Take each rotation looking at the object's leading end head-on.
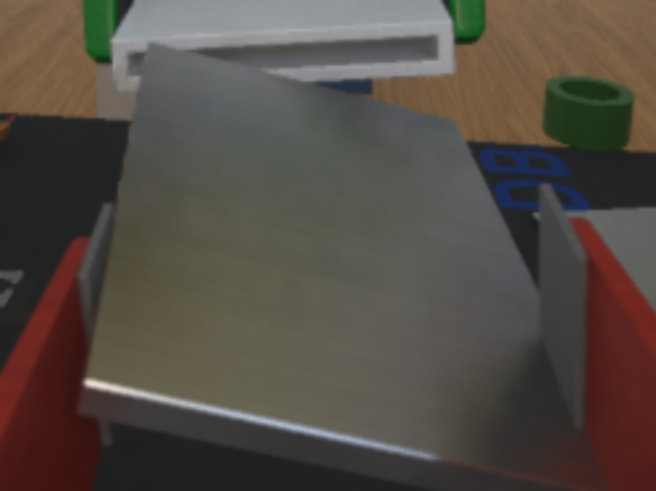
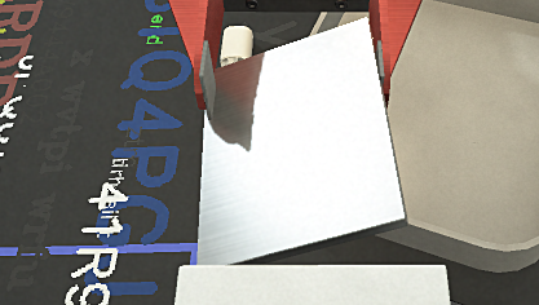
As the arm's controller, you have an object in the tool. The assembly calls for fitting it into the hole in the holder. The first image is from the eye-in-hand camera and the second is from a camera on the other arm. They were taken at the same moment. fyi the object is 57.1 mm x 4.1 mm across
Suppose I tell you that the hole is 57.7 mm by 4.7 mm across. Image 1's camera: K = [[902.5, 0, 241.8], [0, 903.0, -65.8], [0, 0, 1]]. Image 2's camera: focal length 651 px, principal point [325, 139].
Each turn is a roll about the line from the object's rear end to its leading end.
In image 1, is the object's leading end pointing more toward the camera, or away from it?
away
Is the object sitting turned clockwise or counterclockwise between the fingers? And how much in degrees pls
21° counterclockwise
